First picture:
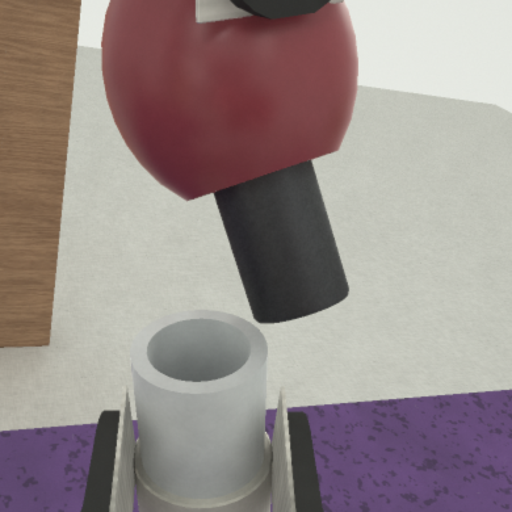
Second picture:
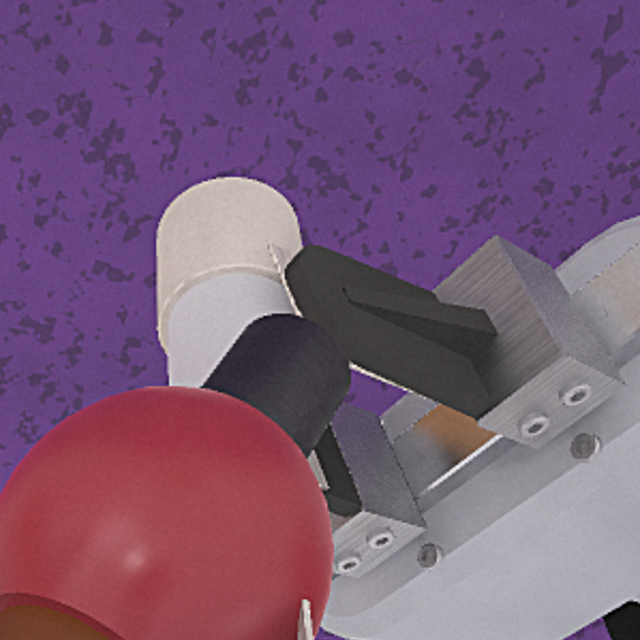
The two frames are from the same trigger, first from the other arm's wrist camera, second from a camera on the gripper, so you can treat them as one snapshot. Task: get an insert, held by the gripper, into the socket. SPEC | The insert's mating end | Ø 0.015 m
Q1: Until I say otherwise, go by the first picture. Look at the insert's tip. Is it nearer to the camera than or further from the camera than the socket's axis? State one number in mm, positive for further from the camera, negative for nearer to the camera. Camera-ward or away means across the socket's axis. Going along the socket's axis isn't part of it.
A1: 6.1

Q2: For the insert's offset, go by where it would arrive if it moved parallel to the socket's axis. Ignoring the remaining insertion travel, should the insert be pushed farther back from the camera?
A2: No.

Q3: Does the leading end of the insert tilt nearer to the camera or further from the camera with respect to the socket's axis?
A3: nearer

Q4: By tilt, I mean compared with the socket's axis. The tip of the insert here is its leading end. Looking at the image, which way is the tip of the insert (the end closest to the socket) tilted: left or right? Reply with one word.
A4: right

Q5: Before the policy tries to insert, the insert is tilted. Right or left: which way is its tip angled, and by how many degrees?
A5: Right, 19 degrees
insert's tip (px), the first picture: (302, 306)
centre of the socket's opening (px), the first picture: (198, 348)
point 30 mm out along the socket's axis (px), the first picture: (191, 153)
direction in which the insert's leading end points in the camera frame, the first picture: [0.31, 0.93, 0.17]
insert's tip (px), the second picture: (296, 361)
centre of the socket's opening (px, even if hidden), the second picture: (244, 429)
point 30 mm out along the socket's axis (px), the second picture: (260, 609)
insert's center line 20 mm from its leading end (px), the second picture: (224, 466)
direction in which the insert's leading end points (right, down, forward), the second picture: [0.49, -0.66, 0.58]
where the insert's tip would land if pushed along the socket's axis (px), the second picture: (293, 342)
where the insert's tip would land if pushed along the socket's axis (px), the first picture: (300, 326)
